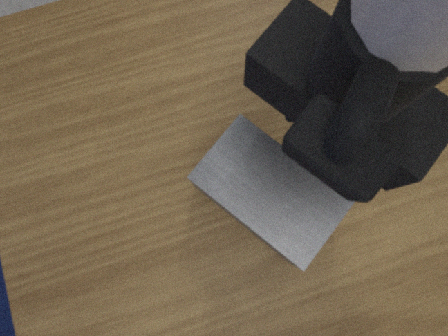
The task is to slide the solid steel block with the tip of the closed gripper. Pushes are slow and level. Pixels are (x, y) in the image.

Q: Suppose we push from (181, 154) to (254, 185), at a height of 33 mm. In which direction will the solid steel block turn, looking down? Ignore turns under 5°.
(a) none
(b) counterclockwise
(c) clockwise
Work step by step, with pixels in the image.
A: In the image, it goes mostly right.
The center of mass is at (267, 193).
The push's line passes through the center of mass.
Pushing right, through the center of mass, slides it with almost no turn.
Answer: a
